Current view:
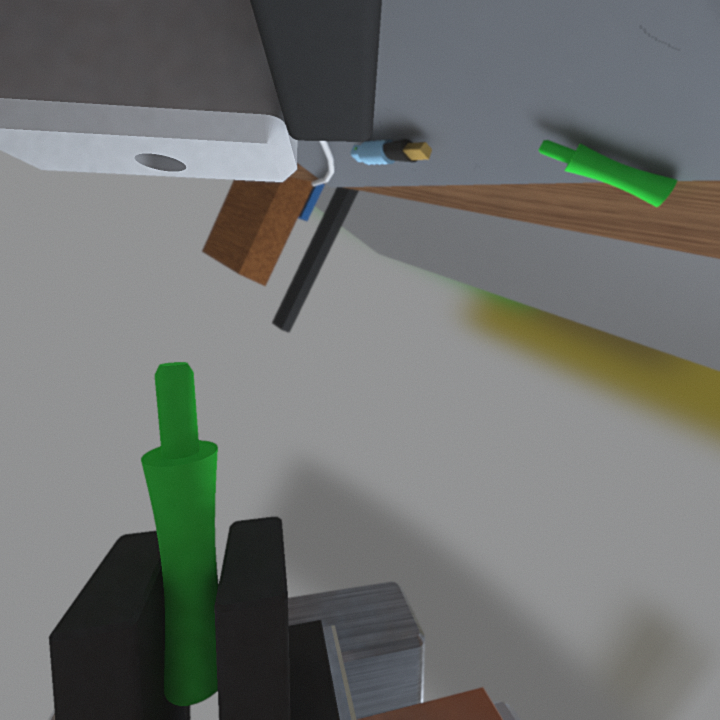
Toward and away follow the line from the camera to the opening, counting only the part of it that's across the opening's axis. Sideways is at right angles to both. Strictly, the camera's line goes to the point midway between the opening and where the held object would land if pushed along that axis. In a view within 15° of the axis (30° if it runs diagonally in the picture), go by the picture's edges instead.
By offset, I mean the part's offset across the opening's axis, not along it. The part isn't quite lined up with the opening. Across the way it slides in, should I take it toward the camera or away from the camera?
toward
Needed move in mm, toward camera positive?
2.9 mm
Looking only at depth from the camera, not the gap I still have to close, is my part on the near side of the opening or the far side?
It's on the far side.
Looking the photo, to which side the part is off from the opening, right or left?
Right
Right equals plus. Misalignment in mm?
0.6 mm
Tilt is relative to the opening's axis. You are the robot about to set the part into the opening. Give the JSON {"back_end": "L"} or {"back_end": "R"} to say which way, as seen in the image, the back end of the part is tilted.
{"back_end": "R"}
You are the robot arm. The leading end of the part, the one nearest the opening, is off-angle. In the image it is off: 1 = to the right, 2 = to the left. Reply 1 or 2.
2
